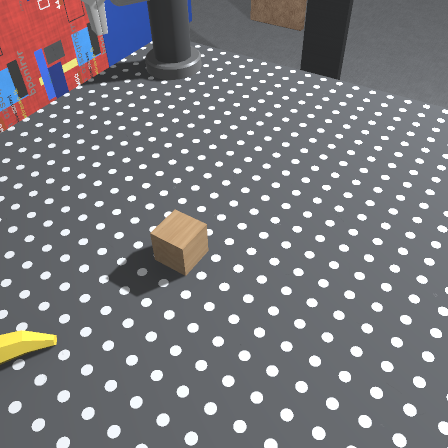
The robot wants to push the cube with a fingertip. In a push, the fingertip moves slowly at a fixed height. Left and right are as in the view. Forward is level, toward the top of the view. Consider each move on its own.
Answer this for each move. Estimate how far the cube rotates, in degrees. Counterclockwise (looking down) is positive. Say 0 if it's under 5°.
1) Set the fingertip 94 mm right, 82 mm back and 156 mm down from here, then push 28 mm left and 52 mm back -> 33
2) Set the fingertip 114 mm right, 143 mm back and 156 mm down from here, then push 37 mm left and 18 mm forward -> 47
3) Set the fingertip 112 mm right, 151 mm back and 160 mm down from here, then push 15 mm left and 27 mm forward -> 38
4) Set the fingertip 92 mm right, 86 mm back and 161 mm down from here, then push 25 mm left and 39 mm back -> 44
